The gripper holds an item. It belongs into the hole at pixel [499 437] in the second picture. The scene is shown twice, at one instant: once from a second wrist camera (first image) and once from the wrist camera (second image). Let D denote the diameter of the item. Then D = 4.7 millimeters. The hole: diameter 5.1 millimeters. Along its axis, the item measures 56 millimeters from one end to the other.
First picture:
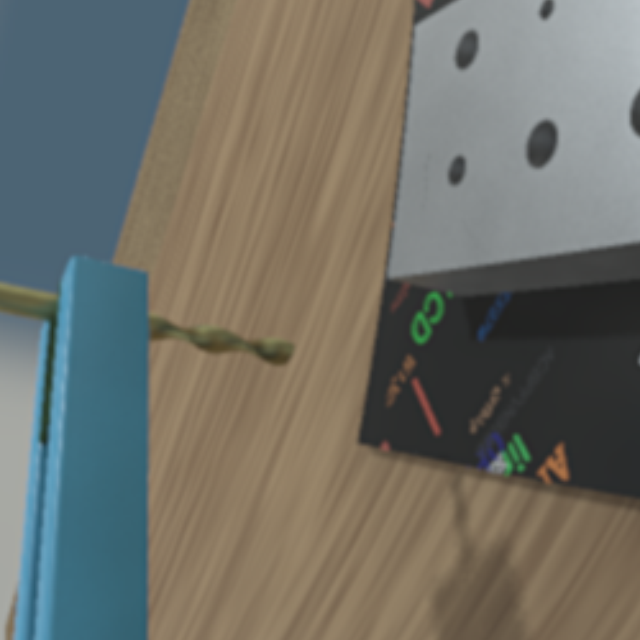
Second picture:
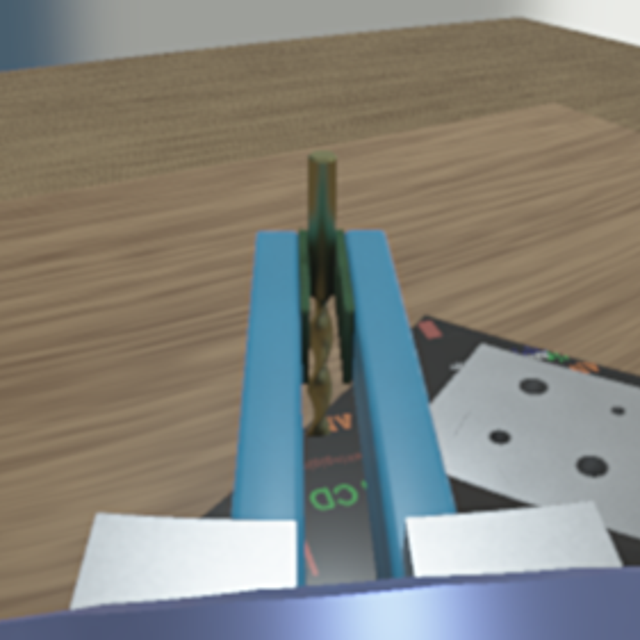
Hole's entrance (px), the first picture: (457,170)
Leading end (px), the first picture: (289,354)
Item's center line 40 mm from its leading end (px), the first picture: (62,310)
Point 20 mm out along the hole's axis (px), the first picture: (348,137)
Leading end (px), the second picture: (318,433)
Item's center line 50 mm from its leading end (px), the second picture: (322,188)
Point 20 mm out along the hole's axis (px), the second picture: (513,361)
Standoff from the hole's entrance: 12.8 mm
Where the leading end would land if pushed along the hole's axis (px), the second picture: (317,481)
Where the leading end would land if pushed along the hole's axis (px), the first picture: (353,367)

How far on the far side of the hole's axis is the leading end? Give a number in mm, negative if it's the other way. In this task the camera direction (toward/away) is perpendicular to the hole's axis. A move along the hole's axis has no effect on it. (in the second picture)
-18.7

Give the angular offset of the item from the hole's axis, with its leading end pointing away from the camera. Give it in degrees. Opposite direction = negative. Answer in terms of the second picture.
0.3
